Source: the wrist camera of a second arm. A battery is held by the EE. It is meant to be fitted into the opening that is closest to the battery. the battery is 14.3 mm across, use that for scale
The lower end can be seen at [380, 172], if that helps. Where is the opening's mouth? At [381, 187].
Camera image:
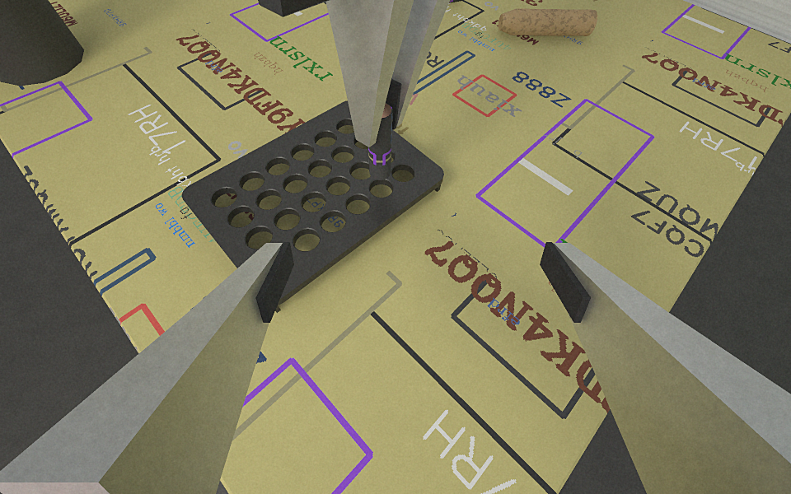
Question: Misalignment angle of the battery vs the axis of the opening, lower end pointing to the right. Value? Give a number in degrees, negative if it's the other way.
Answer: 0.4
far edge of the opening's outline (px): [381, 178]
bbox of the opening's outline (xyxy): [369, 178, 392, 197]
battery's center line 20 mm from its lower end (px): [379, 150]
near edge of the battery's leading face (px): [380, 180]
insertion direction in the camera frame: [-0.04, 0.50, 0.87]
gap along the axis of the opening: 0.0159 m
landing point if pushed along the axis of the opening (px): [380, 187]
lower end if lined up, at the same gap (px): [381, 172]
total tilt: 0.6 deg
